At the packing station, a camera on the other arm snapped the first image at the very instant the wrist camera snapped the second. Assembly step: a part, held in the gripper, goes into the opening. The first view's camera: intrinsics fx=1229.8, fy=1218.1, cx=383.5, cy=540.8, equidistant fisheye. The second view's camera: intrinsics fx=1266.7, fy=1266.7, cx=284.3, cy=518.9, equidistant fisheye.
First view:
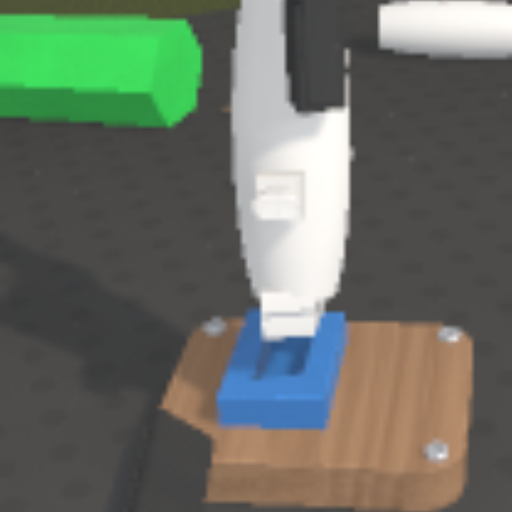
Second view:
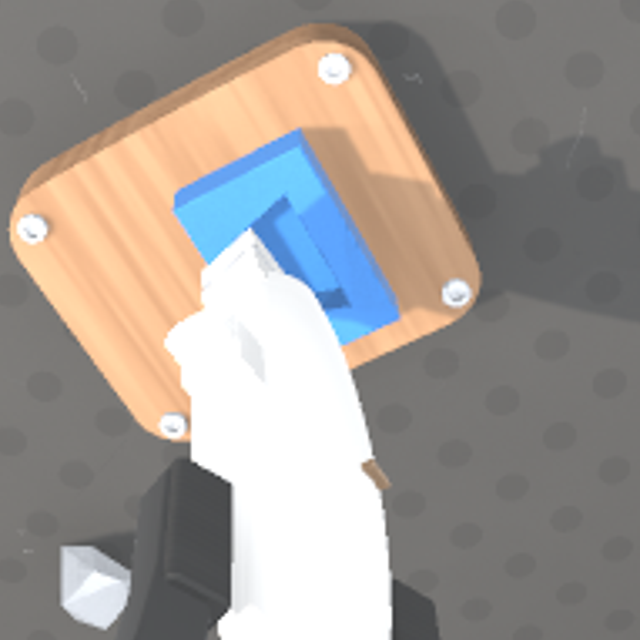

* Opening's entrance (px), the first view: (283, 351)
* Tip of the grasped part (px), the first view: (295, 321)
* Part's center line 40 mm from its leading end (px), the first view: (291, 133)
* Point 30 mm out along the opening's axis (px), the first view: (273, 228)
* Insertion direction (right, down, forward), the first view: [0.02, 0.74, 0.67]
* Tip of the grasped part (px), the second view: (257, 289)
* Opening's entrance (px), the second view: (289, 266)
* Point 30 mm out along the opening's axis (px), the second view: (294, 366)
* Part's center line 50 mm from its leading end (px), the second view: (294, 542)
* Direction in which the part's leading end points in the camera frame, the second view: [-0.11, -0.74, 0.66]
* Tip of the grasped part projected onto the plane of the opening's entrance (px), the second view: (257, 259)
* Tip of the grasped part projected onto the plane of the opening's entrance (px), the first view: (298, 360)
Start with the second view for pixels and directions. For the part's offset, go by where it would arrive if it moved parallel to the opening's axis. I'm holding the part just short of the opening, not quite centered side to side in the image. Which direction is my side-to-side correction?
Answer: Rightward.
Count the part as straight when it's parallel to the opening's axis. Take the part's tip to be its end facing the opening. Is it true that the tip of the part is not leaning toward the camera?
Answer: No
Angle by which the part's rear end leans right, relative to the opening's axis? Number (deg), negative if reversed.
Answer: +5
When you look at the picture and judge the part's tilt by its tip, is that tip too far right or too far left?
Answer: The tip is too far left.
